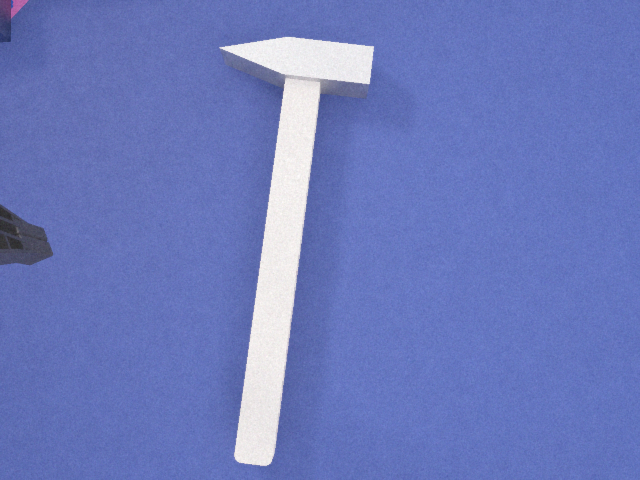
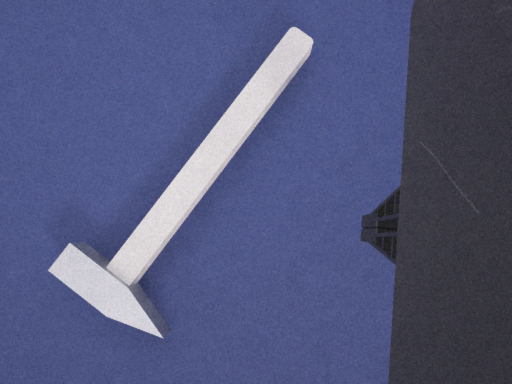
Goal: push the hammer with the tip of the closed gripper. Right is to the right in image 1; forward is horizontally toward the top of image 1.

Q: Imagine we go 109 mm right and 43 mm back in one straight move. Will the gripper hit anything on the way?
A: No.
